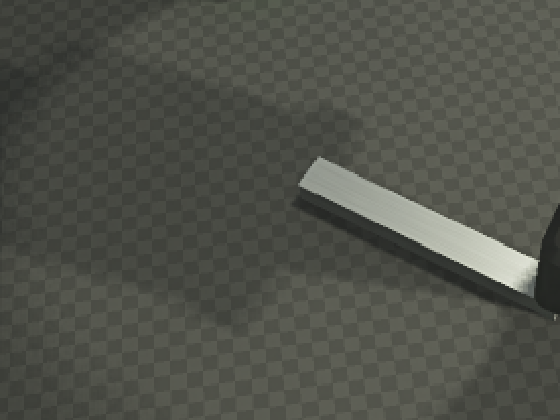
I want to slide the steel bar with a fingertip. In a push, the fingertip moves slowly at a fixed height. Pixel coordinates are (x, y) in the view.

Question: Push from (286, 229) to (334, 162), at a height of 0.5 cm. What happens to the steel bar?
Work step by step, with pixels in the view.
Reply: In the view, it goes mostly up.
The center of mass is at (433, 236).
The push's line passes left of the center of mass.
Pushing up, left of the center of mass, turns it clockwise.
Answer: It slides, and turns clockwise by about 20° (seen from above).
